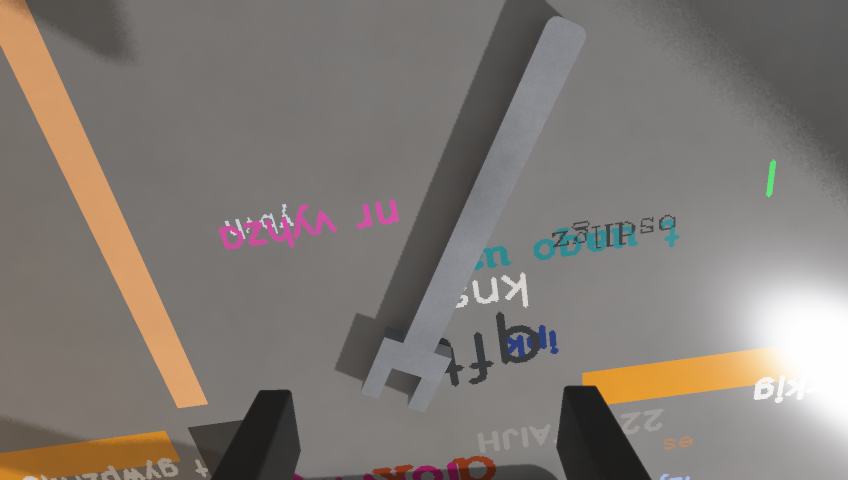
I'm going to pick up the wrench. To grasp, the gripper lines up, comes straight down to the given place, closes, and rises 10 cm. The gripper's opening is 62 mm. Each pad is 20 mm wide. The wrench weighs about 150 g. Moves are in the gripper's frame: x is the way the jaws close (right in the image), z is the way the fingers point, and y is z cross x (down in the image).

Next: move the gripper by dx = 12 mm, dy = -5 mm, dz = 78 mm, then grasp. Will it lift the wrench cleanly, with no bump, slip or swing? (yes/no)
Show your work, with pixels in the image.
Open fingertips: (376, 258) and (538, 255)
Their height above the table: 5 mm
Way in: clear.
The fingers overlap it by 3 mm from their tips.
Width at the pads: 21 mm
Once gripped, the pads press on it head-on.
Weight: about 150 g
Center of mass: (458, 257), 1 mm horizontally from the middle of where it's gripped
The pads can hold that.
Answer: yes

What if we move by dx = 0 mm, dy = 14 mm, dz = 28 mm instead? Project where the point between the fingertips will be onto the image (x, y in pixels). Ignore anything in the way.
(427, 385)

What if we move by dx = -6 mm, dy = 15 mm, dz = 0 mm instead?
(402, 466)
